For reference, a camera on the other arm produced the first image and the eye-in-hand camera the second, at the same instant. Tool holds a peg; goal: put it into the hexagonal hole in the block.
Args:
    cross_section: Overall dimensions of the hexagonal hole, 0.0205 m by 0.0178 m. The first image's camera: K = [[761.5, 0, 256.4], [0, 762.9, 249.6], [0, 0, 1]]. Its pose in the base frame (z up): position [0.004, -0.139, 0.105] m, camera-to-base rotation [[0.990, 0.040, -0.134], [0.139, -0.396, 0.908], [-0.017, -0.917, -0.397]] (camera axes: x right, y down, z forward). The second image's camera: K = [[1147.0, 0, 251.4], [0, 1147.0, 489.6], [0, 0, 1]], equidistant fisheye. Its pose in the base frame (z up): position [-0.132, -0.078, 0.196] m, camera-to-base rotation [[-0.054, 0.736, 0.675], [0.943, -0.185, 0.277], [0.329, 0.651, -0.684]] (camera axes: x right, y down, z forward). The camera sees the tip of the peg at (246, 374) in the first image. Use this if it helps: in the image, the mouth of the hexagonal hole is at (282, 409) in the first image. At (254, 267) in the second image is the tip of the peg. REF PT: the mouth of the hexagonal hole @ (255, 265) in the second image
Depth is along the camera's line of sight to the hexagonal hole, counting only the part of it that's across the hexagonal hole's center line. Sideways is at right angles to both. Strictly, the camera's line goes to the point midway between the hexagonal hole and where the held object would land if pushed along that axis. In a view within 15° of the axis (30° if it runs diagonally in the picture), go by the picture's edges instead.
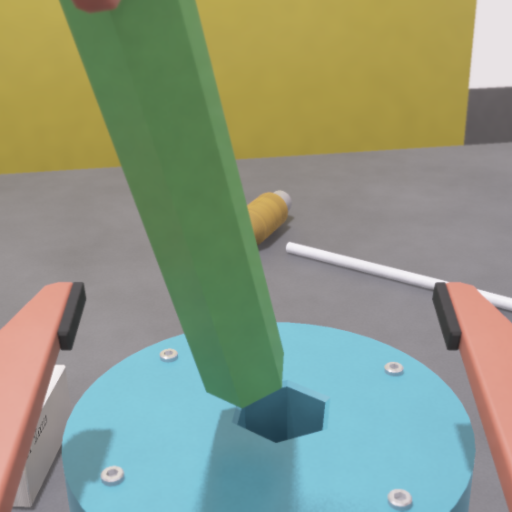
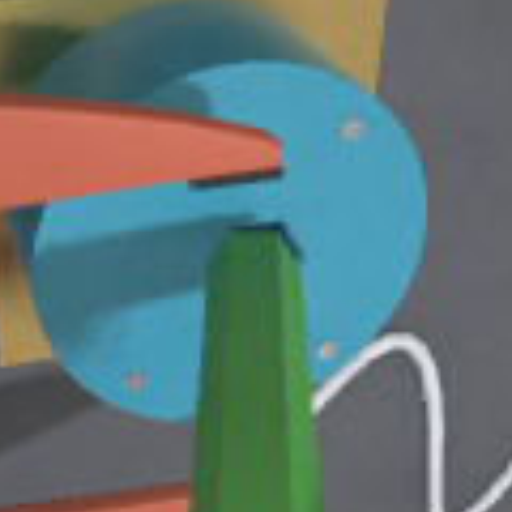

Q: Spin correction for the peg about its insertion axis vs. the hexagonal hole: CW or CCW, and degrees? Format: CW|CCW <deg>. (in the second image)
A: CW 1.9
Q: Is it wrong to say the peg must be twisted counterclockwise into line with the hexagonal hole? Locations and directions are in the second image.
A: Yes
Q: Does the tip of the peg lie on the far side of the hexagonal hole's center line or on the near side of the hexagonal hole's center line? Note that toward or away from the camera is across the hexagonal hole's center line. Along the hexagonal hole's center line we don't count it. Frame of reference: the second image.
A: near side
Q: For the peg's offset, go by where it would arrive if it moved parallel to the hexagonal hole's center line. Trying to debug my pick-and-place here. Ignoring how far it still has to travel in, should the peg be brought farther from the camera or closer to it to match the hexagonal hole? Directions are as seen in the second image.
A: Farther
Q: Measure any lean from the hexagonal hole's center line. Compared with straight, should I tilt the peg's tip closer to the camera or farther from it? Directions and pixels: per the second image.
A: Closer to the camera.
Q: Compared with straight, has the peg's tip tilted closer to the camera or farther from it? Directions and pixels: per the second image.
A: Farther from the camera.
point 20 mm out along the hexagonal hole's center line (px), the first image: (281, 326)
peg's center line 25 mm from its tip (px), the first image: (219, 288)
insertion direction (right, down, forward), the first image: [0.02, 0.92, 0.40]
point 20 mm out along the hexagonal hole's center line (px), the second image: (291, 318)
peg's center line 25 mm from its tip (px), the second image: (254, 327)
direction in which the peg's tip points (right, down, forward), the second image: [0.00, -0.58, 0.82]
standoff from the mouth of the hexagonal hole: 11 mm
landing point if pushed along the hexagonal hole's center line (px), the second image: (235, 239)
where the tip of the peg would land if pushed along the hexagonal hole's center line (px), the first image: (247, 420)
